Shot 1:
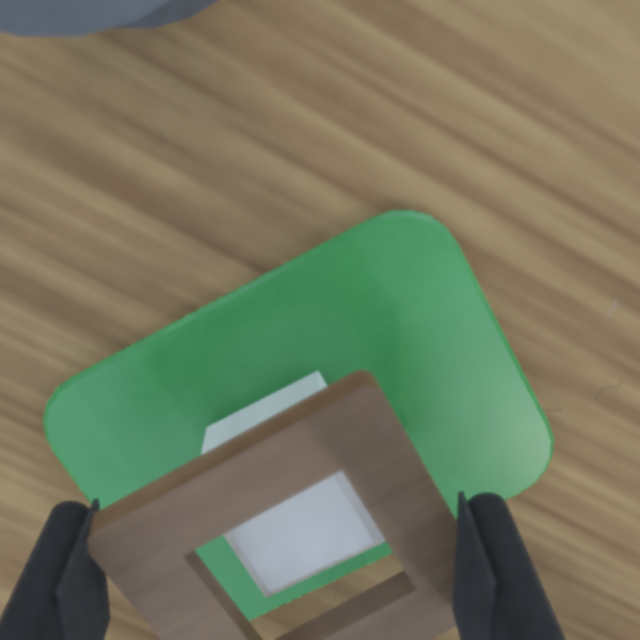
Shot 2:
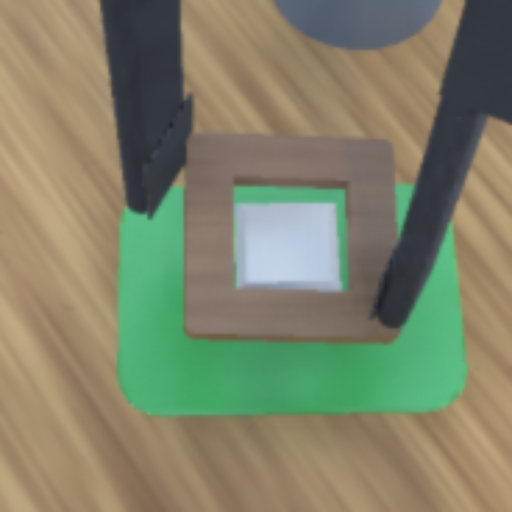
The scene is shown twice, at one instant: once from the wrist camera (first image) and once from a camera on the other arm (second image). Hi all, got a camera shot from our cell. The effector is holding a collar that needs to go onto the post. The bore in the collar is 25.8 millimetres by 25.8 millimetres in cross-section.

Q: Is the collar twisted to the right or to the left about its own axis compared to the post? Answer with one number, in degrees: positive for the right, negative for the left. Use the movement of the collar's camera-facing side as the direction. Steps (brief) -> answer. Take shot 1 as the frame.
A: Across its leading end, its midline runs from (167,622) to (433,479)
Matched to the post, that would run from (167,623) to (432,478)
So it's rolled about 1° to the right
So: +1
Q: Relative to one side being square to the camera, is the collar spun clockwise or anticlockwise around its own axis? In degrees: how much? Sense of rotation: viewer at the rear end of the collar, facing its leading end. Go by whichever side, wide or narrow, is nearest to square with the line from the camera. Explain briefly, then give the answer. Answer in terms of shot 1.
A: Across its leading end, its midline runs from (167,622) to (433,479)
Square to the camera, that would run from (148,588) to (445,515)
So it's rolled about 18° anticlockwise
So: Anticlockwise, 18 degrees
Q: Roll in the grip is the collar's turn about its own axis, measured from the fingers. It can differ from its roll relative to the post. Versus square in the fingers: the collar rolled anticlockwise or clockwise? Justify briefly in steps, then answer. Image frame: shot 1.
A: Across its leading end, its midline runs from (167,622) to (433,479)
Square in the fingers, that would run from (144,569) to (446,535)
So it's rolled about 27° anticlockwise
So: Anticlockwise
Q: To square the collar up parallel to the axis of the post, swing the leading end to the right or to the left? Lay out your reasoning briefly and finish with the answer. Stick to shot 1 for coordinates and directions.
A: Leading end at (299,551)
10 mm back along its center line: (309,597)
If it were straight, that would be at (299,594)
The difference has a component of 9.6 px to the right
At about 7.05 px/mm, that's 9.6 / 7.05 = 1.4 mm
Its rear end leans asin(1.4 / 10) = 8° that way, so its leading end points to the left
So: Right
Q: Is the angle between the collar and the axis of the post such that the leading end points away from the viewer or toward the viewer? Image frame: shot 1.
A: Toward
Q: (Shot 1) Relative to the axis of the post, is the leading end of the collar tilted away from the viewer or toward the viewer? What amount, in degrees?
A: Toward, 4 degrees
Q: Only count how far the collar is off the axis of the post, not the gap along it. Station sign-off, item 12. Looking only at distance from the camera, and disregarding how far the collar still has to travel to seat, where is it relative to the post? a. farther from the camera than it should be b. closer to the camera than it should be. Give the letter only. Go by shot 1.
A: a
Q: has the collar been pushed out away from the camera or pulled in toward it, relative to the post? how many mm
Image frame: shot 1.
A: pushed out away from the camera, 1.8 mm
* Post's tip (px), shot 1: (293,522)
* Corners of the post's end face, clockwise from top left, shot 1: (210,502), (317,449), (374,542), (270,592)
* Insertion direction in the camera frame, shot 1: [-0.02, -0.31, 0.95]
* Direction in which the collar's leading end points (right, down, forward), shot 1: [-0.16, -0.37, 0.92]
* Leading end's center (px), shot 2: (289,241)
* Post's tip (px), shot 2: (287,243)
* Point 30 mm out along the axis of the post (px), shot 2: (296,173)
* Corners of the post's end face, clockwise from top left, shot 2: (244,207), (327,206), (332,280), (246,282)
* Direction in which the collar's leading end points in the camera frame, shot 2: [-0.10, 0.28, 0.96]
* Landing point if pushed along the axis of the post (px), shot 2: (287,251)
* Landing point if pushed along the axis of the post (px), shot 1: (298,532)
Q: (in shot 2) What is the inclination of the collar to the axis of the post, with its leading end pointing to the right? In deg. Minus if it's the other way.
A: -6
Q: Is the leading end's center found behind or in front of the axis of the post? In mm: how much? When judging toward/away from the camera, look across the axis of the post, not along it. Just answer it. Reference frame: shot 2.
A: In front, 2.0 mm
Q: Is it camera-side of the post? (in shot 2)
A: Yes.
